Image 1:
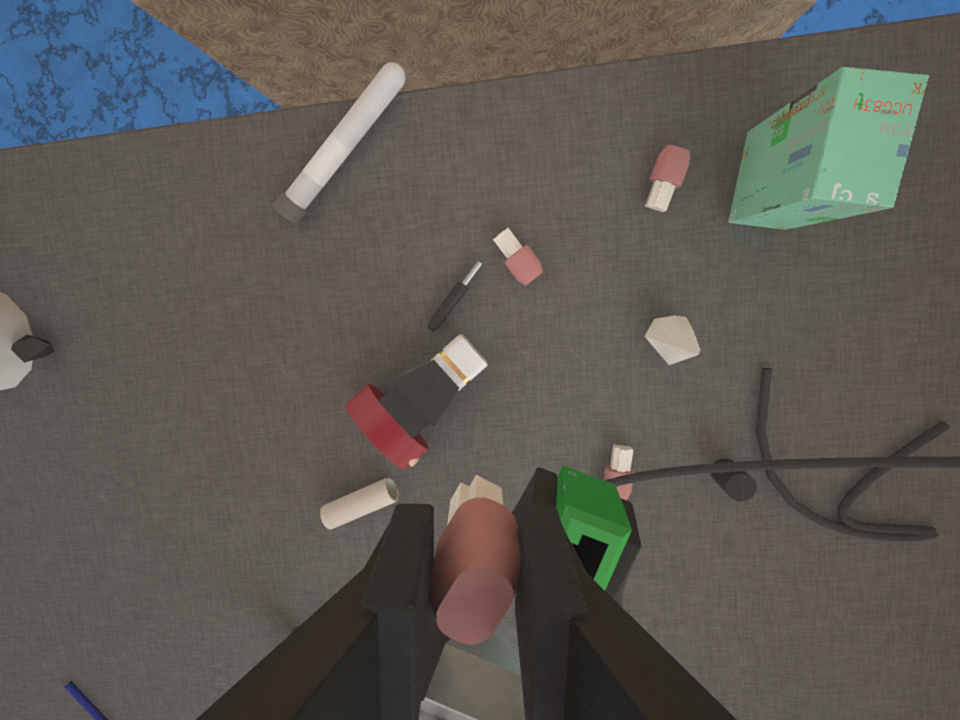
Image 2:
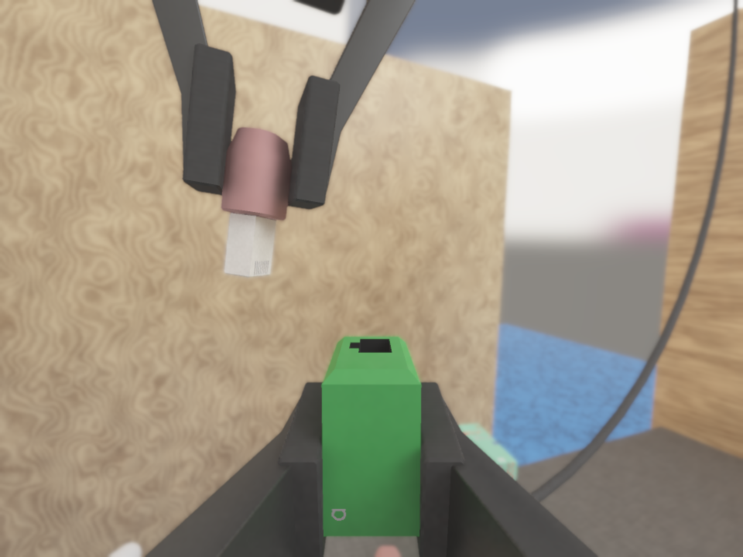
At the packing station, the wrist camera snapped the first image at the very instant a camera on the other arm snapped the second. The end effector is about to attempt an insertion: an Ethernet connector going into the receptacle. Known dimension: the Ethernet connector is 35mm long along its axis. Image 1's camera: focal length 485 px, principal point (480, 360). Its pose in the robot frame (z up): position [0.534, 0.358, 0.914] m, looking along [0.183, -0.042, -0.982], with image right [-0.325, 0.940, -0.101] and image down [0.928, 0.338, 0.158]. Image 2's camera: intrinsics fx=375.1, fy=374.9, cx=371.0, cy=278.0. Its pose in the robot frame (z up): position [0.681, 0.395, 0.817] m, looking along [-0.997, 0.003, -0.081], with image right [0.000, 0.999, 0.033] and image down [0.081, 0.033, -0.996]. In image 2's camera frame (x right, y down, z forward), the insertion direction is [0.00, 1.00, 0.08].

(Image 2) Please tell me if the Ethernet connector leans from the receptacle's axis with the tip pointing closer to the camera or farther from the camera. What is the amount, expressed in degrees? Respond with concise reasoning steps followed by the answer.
Tip at (248, 274)
30 mm back along its center line: (261, 156)
If it were straight, that would be at (245, 155)
The difference has a component of 1.0 px closer to the camera
At about 1.12 px/mm, that's 1.0 / 1.12 = 0.9 mm
Its back end leans asin(0.9 / 30) = 2° that way, so its tip points farther from the camera
Answer: 2° farther
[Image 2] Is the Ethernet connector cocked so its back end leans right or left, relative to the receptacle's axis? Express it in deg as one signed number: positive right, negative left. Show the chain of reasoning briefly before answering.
Tip at (248, 274)
30 mm back along its center line: (261, 156)
If it were straight, that would be at (245, 155)
The difference has a component of 16.8 px right
At about 4.15 px/mm, that's 16.8 / 4.15 = 4.0 mm
Its back end leans asin(4.0 / 30) = 8° that way, so its tip points left
Answer: +8
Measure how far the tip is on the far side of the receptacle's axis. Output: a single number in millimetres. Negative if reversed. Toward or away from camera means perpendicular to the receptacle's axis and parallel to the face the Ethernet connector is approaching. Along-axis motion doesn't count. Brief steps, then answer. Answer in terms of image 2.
Image 2: tip at (248, 274), receptacle at (375, 345)
Image 1: tip at (476, 501), receptacle at (587, 559)
Let g be the gap along the axis, d the offset away from image 2's camera, and s the offset to the right in image 2
s ≈ -30.0 mm
In image 2 it looks 17.8 mm out along the axis: 0.97 g + 0.25 d + 0.04 s = 17.8
In image 1 it looks -14.2 mm out along the axis: 0.51 g - 0.81 d + 0.29 s = -14.2
Solving: g = 15.3 mm, d = 16.5 mm
Answer: +16.5
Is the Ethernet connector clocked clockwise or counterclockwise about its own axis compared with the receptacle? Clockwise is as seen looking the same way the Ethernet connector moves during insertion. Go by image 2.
clockwise
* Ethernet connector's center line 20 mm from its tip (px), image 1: (475, 552)
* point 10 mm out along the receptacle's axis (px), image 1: (590, 582)
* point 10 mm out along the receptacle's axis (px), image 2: (375, 302)
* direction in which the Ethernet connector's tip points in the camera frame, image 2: [-0.14, 0.99, 0.09]
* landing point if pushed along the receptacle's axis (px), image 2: (250, 334)
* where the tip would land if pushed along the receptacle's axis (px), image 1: (484, 475)
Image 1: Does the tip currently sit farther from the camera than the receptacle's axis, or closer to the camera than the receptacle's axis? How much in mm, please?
20.9 mm closer
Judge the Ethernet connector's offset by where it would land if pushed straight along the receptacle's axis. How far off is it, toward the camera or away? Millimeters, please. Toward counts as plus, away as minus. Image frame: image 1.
+20.9 mm
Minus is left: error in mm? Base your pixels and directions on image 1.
-27.3 mm
